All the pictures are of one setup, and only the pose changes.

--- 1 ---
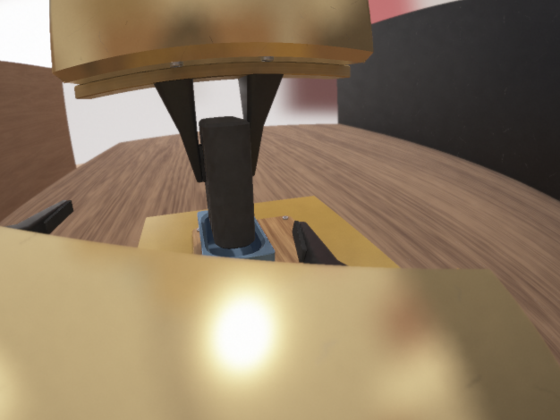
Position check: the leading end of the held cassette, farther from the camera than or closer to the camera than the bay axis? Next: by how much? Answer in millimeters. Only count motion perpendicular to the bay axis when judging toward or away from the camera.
0 mm
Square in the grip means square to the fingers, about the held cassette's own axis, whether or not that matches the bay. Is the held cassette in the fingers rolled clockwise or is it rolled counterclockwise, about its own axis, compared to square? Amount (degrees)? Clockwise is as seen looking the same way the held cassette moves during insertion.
0 degrees
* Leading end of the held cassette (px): (229, 227)

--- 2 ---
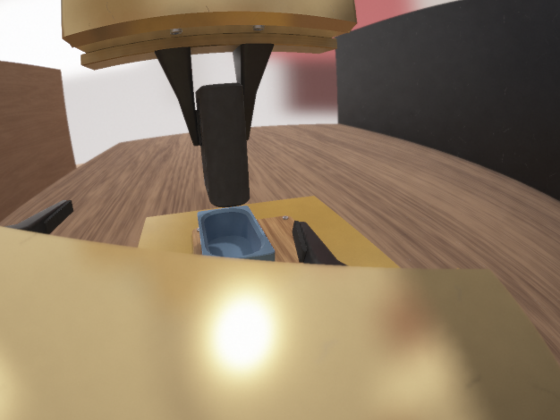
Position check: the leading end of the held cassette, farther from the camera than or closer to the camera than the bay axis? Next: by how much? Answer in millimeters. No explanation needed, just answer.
Farther, 11 mm
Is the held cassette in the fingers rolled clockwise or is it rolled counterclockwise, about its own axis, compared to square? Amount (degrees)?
0 degrees
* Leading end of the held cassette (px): (225, 192)

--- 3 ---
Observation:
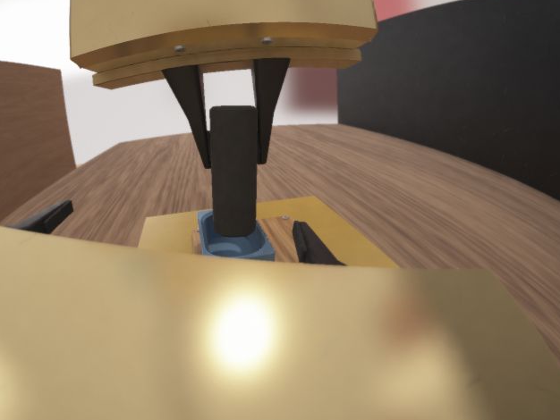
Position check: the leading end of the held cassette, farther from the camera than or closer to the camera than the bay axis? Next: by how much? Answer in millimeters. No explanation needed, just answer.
Closer, 1 mm
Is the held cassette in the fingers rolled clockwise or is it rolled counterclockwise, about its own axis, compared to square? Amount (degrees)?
0 degrees
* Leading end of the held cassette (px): (234, 217)

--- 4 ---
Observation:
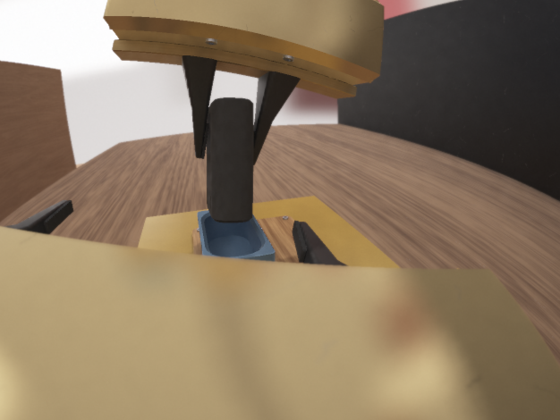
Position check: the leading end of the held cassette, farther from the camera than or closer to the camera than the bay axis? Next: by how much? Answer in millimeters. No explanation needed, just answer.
Farther, 4 mm
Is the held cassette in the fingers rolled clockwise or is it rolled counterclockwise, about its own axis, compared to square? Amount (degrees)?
Clockwise, 1 degree
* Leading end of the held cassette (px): (227, 213)

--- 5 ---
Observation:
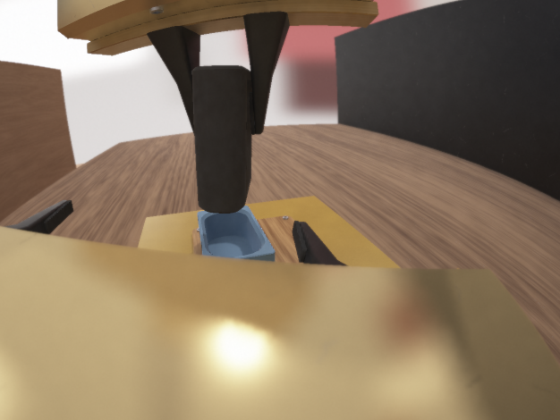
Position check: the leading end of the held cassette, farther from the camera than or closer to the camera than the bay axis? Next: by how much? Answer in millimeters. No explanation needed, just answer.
Closer, 8 mm
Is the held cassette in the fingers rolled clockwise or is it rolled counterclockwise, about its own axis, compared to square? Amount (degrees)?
Counterclockwise, 5 degrees
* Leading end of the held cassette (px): (227, 192)

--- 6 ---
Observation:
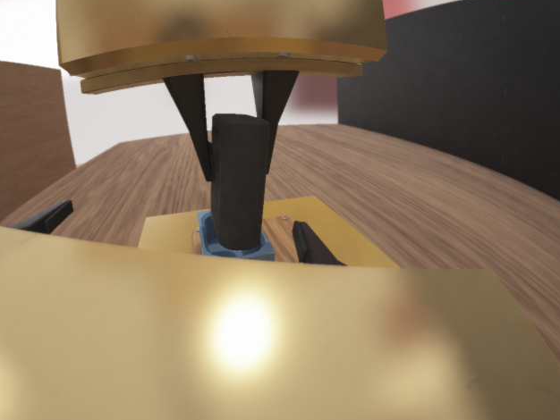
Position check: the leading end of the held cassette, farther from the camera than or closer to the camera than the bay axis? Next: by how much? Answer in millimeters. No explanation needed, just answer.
Closer, 3 mm
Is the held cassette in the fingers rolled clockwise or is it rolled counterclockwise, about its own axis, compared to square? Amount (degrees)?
0 degrees
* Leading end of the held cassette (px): (233, 228)

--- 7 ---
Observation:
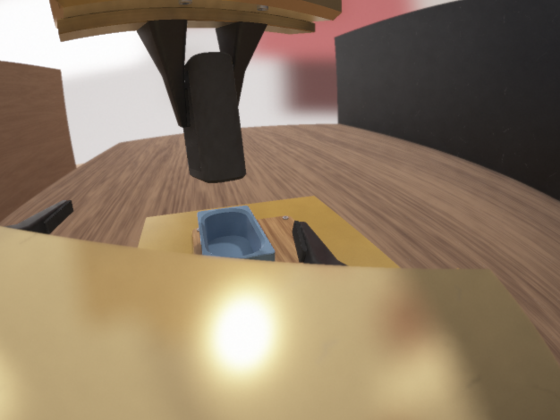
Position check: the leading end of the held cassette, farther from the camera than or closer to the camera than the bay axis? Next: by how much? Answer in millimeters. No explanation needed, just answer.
Farther, 2 mm
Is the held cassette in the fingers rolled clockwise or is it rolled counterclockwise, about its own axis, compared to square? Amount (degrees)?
Clockwise, 10 degrees
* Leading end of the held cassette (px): (215, 176)

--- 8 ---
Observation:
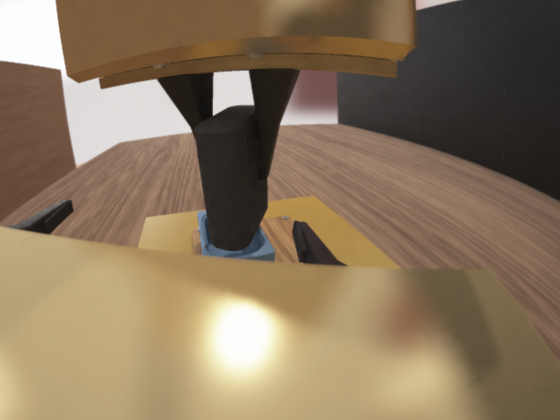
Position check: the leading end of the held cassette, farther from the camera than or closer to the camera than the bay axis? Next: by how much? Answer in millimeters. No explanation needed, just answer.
Closer, 2 mm
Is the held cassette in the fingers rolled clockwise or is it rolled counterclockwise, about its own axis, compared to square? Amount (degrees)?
0 degrees
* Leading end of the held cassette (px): (241, 223)
